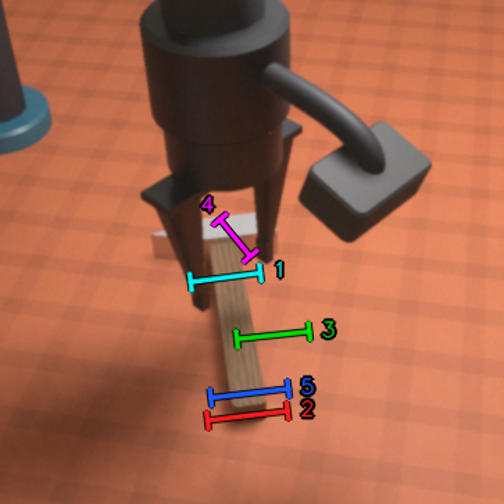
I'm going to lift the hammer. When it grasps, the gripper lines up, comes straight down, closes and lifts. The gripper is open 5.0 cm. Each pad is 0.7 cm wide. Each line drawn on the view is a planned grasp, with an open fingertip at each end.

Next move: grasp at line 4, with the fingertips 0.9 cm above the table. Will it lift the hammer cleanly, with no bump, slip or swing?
Yes
